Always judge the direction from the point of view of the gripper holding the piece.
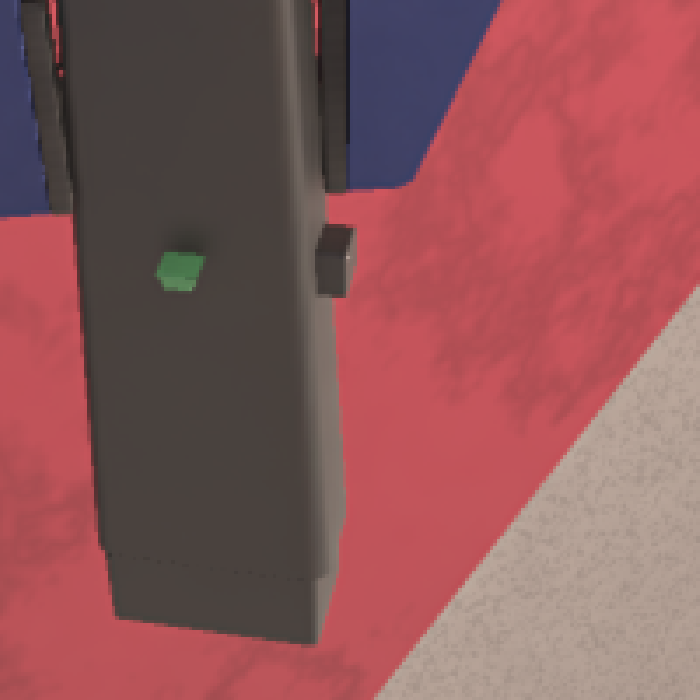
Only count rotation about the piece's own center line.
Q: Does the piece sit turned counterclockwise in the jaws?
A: No
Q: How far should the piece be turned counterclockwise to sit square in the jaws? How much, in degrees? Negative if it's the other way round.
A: 16
